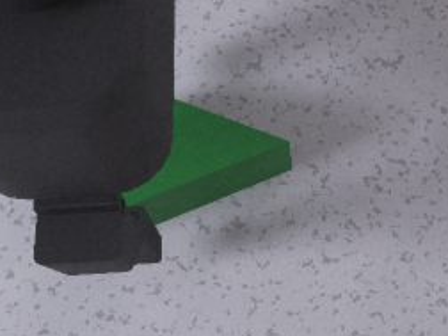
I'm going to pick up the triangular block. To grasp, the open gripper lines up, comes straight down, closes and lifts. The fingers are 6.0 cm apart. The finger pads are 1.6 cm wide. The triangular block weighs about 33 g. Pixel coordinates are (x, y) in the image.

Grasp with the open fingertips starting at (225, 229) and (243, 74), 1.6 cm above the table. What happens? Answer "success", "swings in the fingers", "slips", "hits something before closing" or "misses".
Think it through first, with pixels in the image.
Way in: clear.
The fingers overlap it by 1.0 cm from their tips.
Width at the pads: 2.2 cm
Once gripped, the pads press on it about 25° from head-on.
Weight: about 33 g
Center of mass: (183, 157), 1.8 cm horizontally from the middle of where it's gripped
The pads can hold that.
Answer: success
